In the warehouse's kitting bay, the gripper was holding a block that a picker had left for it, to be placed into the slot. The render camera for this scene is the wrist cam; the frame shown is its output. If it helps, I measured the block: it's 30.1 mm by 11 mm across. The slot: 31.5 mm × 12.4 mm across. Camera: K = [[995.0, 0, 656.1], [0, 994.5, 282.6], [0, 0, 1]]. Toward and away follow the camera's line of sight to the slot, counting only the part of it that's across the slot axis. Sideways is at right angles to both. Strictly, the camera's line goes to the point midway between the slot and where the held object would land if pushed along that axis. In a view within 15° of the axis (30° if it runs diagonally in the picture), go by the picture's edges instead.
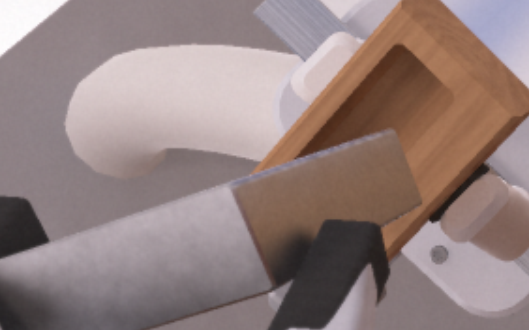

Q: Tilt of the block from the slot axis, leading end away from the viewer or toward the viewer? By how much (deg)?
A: 1° toward
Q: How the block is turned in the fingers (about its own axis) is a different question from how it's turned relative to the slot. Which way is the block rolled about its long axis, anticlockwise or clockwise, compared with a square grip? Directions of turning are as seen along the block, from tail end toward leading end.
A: anticlockwise
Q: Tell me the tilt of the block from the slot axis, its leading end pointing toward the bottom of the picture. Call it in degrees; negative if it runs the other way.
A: 3
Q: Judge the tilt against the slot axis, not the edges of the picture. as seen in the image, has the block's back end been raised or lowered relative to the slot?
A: it's been raised.
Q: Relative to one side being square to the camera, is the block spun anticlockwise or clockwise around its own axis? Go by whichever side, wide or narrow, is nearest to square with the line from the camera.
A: clockwise
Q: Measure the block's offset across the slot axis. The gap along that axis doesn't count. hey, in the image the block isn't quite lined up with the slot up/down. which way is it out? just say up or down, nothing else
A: down
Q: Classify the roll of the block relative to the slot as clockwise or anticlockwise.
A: clockwise
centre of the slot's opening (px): (364, 139)
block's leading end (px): (311, 197)
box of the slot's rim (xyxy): [275, 39, 457, 232]
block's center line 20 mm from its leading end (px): (234, 230)
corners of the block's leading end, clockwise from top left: (200, 191), (394, 126), (424, 204), (233, 265)
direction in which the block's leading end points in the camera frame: [0.12, -0.28, 0.95]
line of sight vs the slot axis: 23°
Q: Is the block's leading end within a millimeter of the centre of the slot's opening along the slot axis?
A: no
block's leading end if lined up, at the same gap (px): (299, 170)
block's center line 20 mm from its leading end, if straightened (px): (241, 236)
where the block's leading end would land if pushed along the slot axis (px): (374, 162)
